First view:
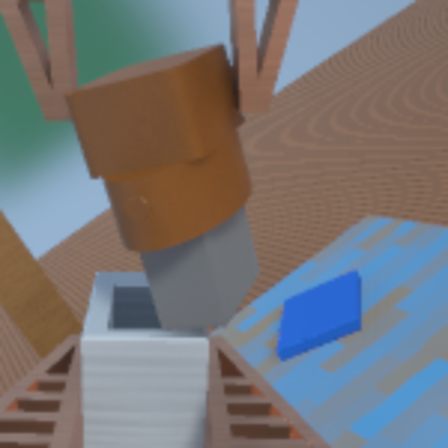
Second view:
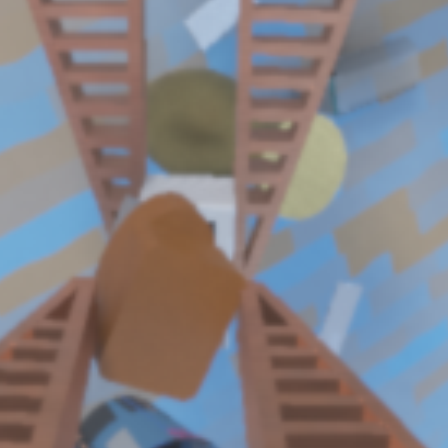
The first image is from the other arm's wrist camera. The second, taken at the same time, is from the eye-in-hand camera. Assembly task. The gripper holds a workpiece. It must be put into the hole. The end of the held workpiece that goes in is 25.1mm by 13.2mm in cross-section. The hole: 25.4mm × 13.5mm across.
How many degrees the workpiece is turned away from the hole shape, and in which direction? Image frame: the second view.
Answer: 22° clockwise
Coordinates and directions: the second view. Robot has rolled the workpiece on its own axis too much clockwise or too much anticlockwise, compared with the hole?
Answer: clockwise
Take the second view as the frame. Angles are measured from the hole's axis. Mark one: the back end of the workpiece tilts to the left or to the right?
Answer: right
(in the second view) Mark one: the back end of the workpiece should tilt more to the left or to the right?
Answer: left
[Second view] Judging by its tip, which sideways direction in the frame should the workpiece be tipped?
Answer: Right
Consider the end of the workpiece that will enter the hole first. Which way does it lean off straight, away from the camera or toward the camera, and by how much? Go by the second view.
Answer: Away from the camera, 3°
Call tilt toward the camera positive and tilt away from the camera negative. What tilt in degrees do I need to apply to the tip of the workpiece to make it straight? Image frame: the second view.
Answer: +3°
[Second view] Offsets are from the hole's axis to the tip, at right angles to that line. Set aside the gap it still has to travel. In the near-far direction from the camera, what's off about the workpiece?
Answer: It's too near the camera.
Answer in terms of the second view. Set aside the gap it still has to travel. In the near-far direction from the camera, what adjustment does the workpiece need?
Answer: Move it farther from the camera.
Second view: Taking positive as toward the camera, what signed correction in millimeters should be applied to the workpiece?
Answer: -3.7 mm
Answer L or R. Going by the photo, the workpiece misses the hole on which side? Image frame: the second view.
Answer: L
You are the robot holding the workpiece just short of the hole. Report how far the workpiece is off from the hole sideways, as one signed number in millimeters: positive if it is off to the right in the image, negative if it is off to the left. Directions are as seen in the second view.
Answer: -15.4 mm
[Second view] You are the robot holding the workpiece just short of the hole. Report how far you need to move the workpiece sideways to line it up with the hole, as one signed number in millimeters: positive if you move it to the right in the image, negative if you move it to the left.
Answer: +15.4 mm
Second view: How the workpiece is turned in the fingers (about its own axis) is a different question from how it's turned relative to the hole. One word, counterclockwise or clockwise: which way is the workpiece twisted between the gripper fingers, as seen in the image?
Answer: clockwise
